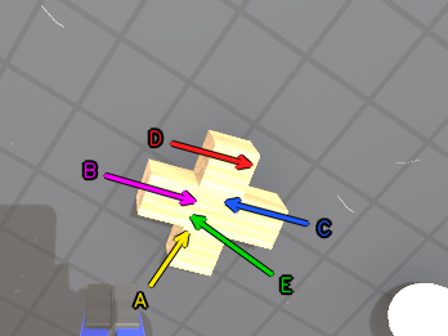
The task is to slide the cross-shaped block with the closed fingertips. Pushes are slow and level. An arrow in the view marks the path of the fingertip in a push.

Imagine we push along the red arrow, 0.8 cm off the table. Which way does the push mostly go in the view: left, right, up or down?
right

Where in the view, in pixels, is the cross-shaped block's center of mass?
[209, 203]

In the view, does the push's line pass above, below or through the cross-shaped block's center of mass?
Above it

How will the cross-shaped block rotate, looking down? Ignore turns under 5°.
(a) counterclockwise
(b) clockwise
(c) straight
b
